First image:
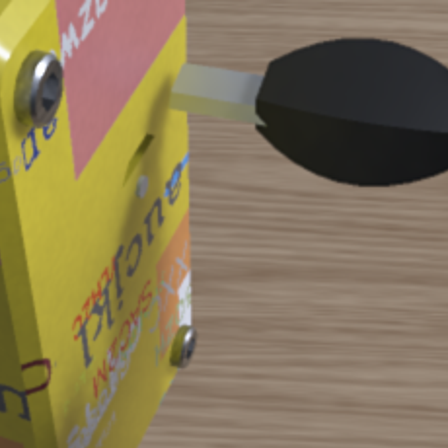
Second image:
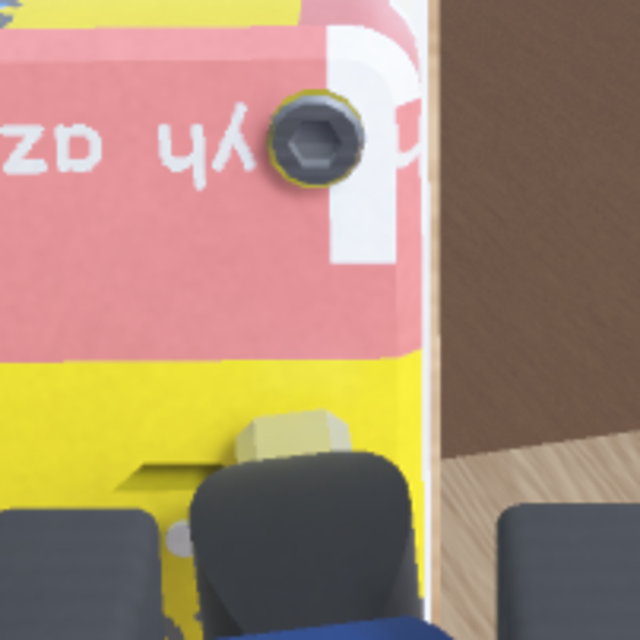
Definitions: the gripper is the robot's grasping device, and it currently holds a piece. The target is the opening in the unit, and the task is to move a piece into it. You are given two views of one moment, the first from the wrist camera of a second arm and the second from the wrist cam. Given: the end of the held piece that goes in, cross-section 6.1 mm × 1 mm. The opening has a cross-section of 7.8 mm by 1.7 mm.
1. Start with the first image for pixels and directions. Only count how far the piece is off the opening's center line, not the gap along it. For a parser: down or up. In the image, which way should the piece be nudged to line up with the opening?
down
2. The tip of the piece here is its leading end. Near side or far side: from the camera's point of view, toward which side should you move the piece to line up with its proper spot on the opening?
Near side
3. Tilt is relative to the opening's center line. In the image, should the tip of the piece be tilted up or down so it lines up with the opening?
up
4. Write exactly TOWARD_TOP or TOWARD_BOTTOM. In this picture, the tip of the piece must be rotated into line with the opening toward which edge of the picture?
TOWARD_TOP
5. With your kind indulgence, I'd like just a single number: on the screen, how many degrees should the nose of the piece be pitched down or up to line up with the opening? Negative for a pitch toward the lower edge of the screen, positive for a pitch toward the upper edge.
+3.4°
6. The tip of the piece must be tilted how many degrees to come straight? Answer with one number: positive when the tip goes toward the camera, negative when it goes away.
-3.6°
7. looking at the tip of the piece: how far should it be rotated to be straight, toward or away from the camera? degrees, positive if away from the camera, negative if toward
+3.6°
